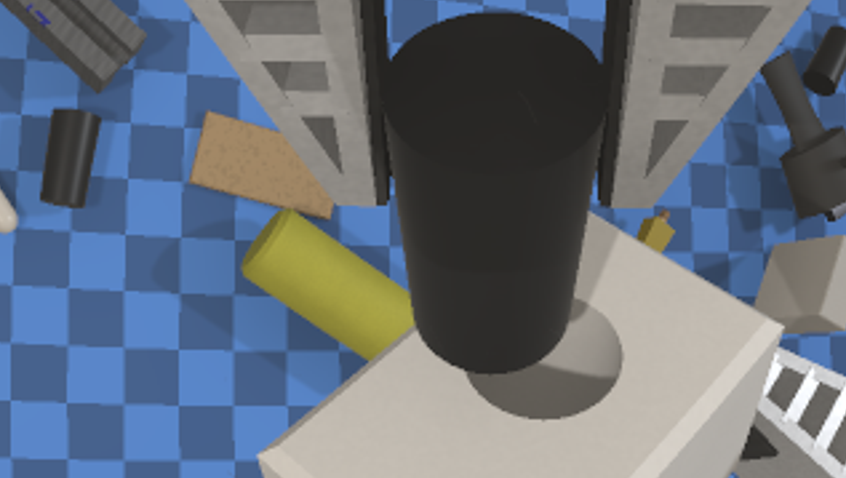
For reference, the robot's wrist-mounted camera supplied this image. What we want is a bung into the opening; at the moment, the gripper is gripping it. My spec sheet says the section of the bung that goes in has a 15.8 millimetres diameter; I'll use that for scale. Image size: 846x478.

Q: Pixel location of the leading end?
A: [491, 305]
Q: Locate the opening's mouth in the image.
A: [542, 352]
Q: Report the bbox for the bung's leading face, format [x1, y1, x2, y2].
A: [412, 242, 570, 374]
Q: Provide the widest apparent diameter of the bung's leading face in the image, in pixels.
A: 158 px
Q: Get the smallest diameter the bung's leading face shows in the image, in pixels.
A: 131 px
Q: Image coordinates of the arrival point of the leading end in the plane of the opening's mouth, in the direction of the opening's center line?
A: [491, 358]
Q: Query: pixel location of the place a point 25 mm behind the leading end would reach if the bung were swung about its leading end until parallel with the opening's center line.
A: [493, 103]
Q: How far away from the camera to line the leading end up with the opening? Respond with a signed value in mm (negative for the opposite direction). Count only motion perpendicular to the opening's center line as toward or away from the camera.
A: 1
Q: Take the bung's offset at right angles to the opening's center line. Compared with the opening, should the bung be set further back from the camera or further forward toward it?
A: Further back
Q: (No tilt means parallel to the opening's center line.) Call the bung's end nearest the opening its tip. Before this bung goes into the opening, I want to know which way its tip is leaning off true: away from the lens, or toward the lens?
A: Away from the lens
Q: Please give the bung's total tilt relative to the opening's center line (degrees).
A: 6 degrees
